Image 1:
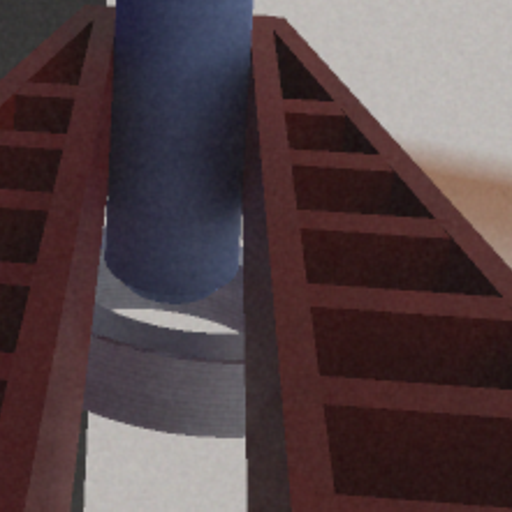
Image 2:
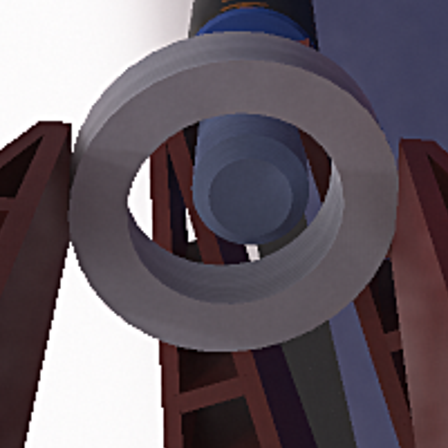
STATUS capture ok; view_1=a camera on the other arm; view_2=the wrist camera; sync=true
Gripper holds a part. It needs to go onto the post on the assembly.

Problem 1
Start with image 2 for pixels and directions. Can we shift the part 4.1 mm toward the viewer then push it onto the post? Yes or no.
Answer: No. That move goes the wrong way. Swing the part's rear end 8 degrees to the left and 8 degrees toward the viewer, pivoting on its leading end. Move the part 4.1 mm away from the viewer. Then push it straight on.
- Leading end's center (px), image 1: (179, 286)
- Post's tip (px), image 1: (170, 278)
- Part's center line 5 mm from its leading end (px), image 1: (172, 334)
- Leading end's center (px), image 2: (228, 175)
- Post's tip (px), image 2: (250, 197)
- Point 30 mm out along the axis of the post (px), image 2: (248, 340)
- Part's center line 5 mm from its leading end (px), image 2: (233, 200)
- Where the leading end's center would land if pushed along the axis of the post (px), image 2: (229, 162)
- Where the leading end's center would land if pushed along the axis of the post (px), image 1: (180, 255)
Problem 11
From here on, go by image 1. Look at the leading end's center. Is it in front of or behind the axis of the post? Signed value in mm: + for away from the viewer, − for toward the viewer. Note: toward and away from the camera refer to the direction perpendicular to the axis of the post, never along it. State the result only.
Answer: 4.7
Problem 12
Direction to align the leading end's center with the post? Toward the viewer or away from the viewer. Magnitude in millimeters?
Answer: 4.7 mm toward
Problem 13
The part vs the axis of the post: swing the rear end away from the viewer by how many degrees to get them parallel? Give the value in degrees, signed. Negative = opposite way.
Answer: 10
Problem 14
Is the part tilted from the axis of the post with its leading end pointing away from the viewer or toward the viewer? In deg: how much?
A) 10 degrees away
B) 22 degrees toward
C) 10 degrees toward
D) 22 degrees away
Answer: A
